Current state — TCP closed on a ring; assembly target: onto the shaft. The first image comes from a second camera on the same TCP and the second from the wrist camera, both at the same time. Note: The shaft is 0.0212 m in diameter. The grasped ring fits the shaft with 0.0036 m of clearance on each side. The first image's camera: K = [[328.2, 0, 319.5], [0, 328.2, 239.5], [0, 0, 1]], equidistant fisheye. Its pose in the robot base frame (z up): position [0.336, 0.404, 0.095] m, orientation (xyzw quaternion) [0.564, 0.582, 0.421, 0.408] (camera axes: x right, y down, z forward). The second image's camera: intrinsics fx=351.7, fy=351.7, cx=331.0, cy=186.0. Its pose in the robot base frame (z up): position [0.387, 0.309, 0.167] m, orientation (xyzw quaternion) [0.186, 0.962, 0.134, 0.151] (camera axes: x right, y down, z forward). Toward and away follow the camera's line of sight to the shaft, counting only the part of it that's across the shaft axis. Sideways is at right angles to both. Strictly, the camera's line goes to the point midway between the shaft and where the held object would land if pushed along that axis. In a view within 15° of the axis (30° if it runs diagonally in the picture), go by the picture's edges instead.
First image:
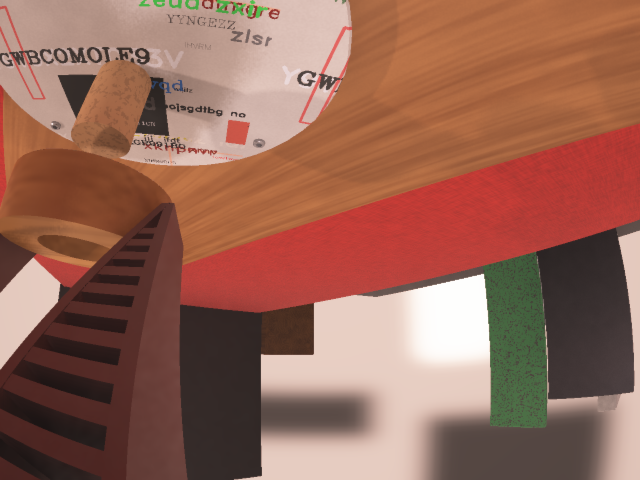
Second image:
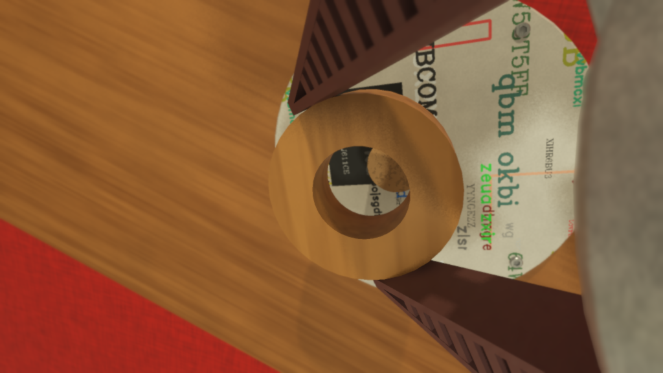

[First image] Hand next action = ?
Shift the ring 2.6 mm to the left and 7.4 mm nearer to the camera. Then slide it straight on.
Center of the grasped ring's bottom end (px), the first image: (91, 195)
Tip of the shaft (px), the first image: (100, 141)
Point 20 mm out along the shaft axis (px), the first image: (82, 199)
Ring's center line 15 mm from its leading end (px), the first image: (81, 240)
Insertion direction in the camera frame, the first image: [0.00, -0.95, 0.31]
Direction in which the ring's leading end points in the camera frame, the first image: [0.00, -0.95, 0.31]
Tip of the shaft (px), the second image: (395, 165)
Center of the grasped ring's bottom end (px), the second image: (368, 176)
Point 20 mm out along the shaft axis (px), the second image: (391, 181)
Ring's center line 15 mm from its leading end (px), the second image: (361, 191)
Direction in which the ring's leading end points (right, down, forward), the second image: [0.24, -0.31, 0.92]
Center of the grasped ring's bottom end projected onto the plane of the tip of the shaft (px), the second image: (374, 164)
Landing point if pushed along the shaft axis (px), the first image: (103, 154)
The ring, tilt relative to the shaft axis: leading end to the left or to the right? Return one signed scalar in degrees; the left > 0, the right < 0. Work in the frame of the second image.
0.0
